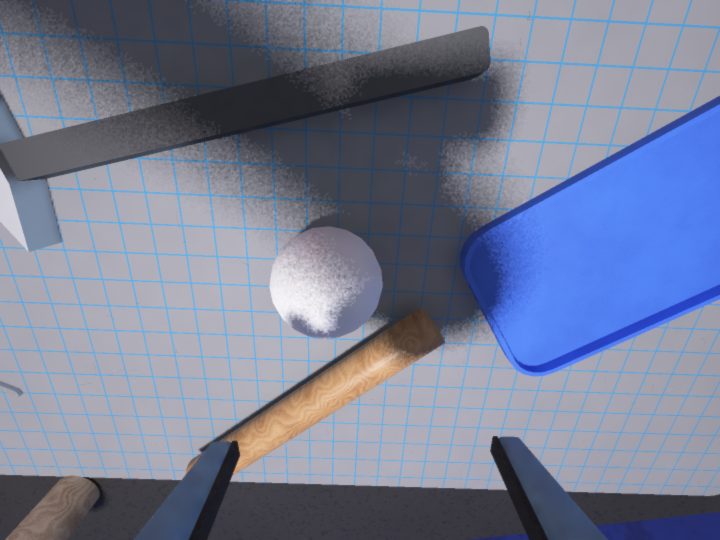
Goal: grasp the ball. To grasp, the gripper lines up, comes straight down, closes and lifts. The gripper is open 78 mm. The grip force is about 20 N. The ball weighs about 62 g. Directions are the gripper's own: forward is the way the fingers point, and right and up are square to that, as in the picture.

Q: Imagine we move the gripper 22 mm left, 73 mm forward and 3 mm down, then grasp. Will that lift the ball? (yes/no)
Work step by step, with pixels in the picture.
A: Open fingertips: [248, 331] and [395, 329]
Their height above the table: 38 mm
Way in: clear.
The fingers overlap it by 12 mm from their tips.
They only catch its edge, so the first finger pushes it aside.
Answer: no
